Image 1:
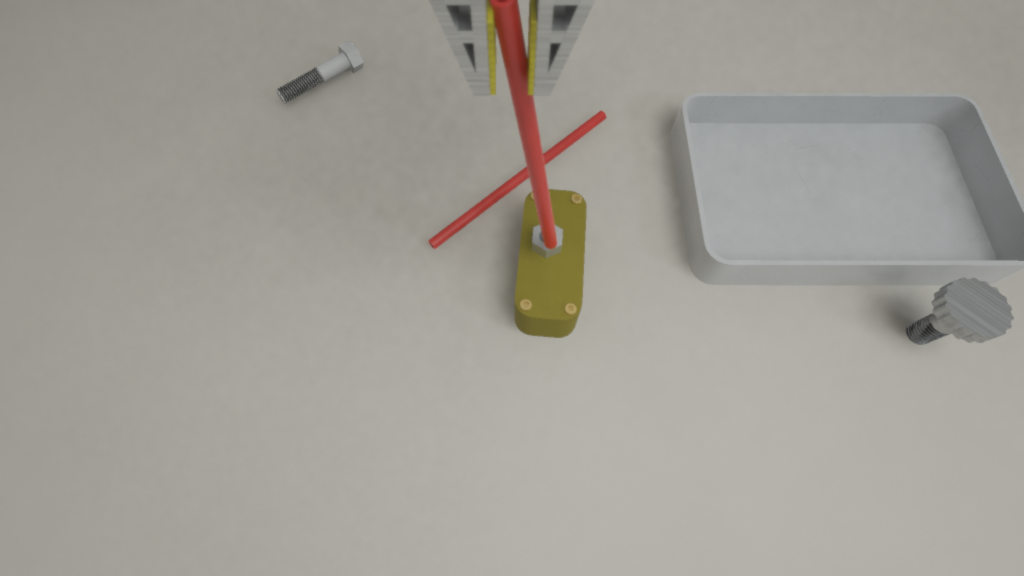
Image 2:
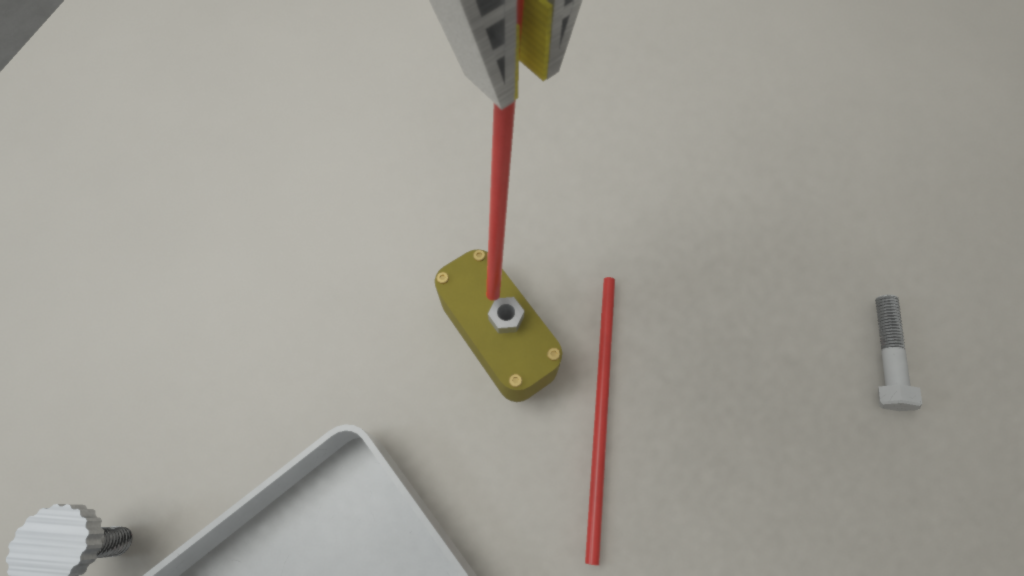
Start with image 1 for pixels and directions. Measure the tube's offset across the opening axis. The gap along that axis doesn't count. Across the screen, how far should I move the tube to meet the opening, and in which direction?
2 mm to the left
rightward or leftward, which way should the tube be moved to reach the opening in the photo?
leftward
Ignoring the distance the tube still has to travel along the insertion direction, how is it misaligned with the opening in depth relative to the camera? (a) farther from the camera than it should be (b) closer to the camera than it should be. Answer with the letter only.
b
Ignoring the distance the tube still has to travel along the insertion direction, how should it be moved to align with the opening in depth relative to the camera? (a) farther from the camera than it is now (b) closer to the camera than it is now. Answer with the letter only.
a
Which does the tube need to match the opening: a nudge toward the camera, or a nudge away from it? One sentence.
It needs a nudge away from the camera.
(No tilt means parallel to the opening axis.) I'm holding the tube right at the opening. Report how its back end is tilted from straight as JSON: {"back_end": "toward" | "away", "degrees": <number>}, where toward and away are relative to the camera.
{"back_end": "toward", "degrees": 6}
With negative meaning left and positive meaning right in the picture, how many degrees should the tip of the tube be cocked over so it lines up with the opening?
-8°
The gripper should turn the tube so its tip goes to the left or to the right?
So the tip goes to the left.
